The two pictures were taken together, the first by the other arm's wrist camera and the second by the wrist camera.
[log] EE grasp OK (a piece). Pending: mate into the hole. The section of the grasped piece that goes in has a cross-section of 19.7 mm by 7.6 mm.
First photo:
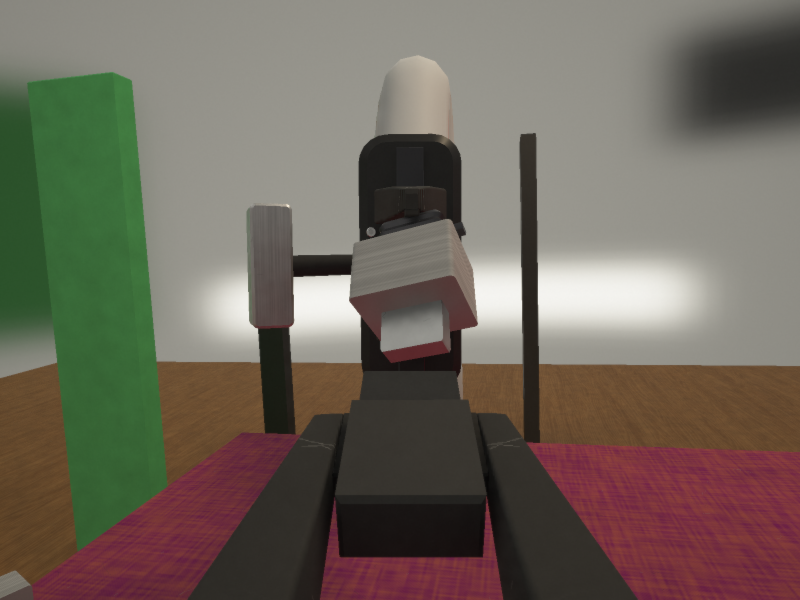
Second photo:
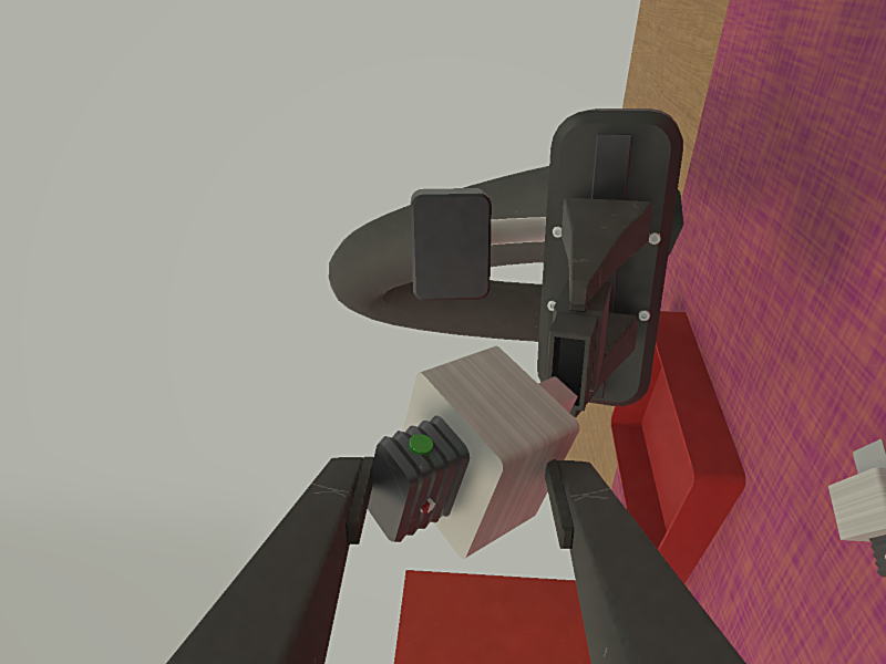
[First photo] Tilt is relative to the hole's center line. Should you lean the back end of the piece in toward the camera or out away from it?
away
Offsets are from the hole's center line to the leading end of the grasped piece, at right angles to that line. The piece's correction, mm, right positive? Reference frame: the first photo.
-1.8 mm
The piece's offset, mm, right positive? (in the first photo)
1.8 mm
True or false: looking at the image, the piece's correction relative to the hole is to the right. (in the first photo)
False
